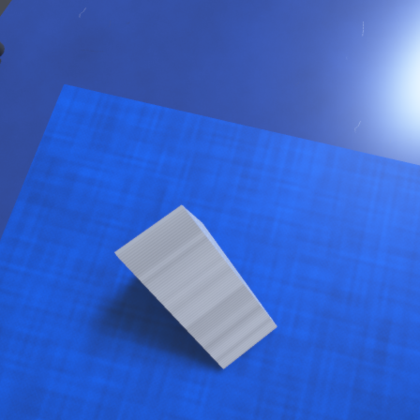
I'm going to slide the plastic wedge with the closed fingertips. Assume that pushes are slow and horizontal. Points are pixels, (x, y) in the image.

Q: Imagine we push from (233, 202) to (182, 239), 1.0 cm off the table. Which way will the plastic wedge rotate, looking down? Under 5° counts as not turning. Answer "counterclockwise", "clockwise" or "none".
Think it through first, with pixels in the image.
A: In the image, it goes mostly left.
The center of mass is at (196, 276).
The push's line passes above the center of mass.
Pushing left, above the center of mass, turns it counterclockwise.
Answer: counterclockwise
